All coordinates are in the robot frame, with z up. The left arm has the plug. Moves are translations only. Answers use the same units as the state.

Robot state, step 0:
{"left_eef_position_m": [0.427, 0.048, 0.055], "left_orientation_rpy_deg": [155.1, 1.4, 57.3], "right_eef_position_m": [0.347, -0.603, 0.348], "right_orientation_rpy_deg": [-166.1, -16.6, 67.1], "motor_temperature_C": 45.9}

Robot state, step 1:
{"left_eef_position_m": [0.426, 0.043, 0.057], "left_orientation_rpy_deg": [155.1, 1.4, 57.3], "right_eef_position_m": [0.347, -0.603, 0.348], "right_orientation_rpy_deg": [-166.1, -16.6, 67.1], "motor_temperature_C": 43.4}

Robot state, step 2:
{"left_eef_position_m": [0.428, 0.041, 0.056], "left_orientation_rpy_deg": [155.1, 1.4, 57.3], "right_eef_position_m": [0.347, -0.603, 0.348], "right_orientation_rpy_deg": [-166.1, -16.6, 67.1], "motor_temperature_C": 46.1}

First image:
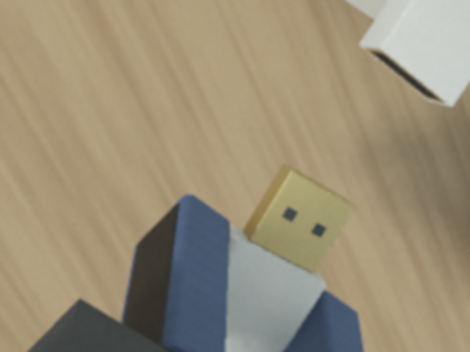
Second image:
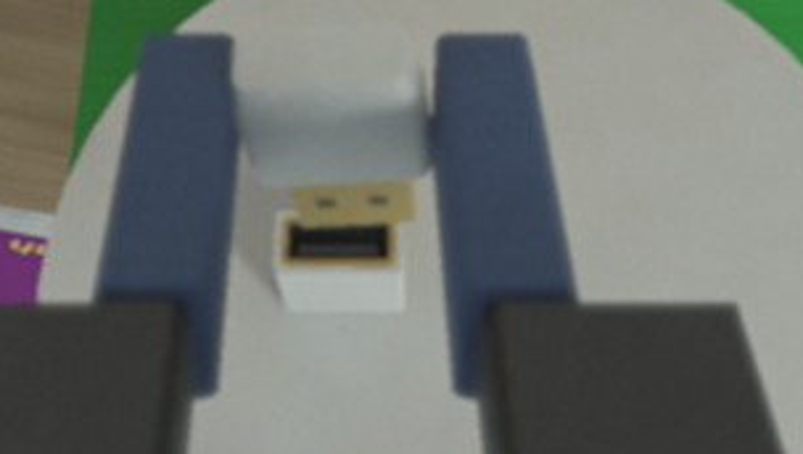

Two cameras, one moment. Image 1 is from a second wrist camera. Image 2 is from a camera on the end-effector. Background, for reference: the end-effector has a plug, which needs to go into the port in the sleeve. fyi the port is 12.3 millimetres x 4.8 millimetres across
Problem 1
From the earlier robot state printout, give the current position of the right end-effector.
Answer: [0.347, -0.603, 0.348]
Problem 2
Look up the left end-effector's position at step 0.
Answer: [0.427, 0.048, 0.055]
